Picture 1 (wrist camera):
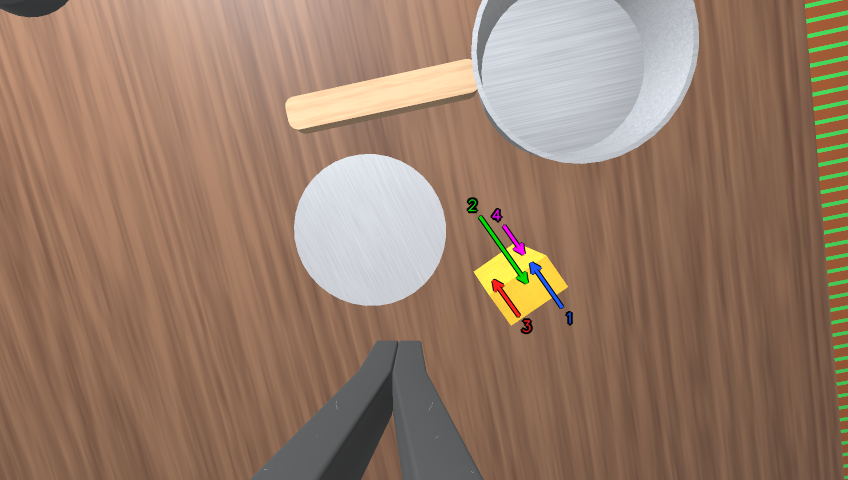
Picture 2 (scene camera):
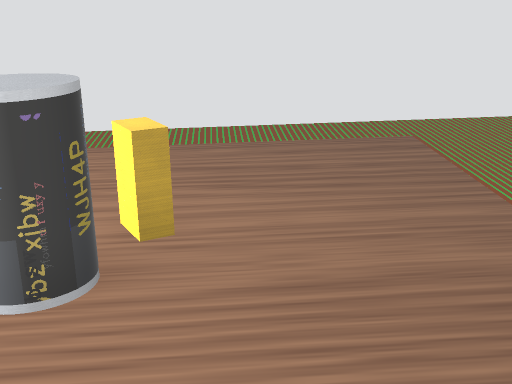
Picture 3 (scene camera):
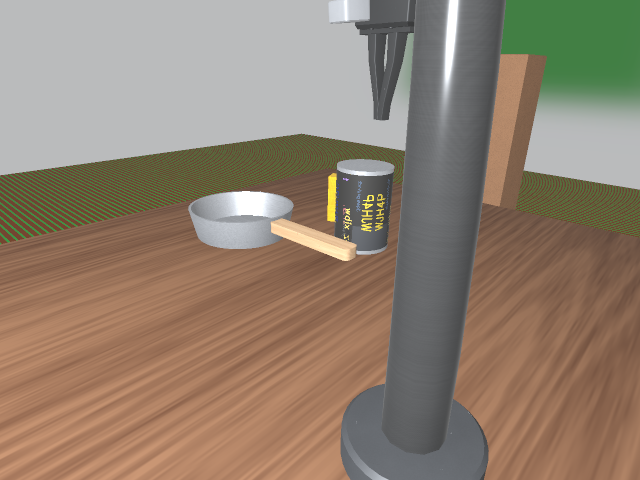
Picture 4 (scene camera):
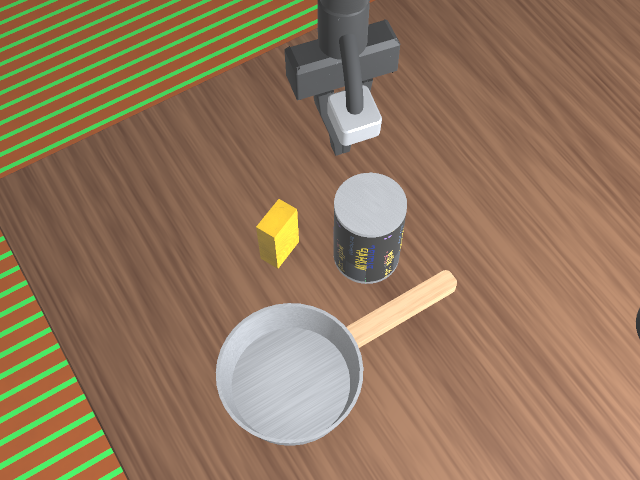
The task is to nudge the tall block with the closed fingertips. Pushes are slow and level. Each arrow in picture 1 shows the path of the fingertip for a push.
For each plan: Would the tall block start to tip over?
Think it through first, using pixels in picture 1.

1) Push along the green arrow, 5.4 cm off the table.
Center of mass: (513, 278)
Path: (480, 217) to (526, 281)
The push is 5.4 cm up, and the edge of the base is 1.2 cm past the center of mass.
Tipping takes table friction over about 0.2, and most tables have more.
Answer: Yes
